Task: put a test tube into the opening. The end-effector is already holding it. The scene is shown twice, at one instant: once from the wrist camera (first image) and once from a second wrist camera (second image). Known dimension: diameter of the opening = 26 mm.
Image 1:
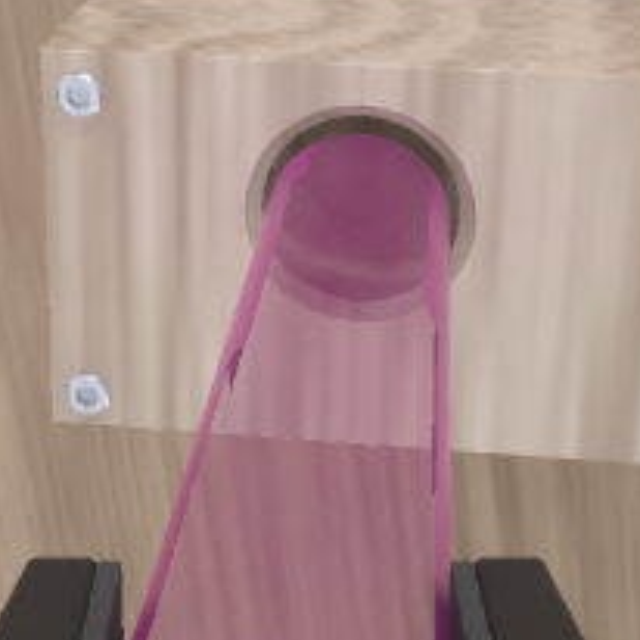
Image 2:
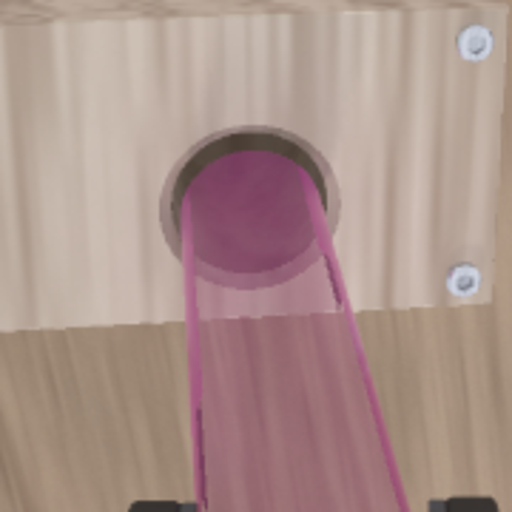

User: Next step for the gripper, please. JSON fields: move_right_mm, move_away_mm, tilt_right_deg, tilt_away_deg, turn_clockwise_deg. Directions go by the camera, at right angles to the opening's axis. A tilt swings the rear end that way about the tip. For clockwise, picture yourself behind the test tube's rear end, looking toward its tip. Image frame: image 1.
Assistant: {"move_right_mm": 0.1, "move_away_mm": 0.3, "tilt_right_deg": 0, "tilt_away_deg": 0, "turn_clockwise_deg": 0}
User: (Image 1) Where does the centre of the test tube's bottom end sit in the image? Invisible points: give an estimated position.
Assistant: (358, 216)
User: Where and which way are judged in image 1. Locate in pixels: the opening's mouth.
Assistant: (359, 216)
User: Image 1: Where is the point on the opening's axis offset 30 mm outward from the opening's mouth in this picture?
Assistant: (342, 324)
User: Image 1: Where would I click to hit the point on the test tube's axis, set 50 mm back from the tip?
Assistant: (327, 424)
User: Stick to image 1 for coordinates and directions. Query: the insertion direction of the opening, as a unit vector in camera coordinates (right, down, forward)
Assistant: [0.11, -0.28, 0.95]
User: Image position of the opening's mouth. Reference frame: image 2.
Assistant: (250, 209)
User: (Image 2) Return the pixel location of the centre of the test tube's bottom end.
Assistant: (251, 212)
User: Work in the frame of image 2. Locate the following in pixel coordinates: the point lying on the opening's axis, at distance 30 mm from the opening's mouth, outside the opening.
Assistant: (266, 301)
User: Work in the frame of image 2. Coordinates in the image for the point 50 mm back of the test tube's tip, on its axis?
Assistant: (280, 385)
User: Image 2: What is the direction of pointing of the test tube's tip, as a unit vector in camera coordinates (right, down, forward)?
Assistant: [-0.11, -0.35, 0.93]
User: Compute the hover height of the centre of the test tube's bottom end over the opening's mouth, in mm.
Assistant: 0.7 mm
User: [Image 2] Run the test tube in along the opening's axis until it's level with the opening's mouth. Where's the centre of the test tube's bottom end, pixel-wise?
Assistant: (250, 210)
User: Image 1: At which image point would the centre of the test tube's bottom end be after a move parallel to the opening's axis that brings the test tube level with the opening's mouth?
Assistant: (359, 214)
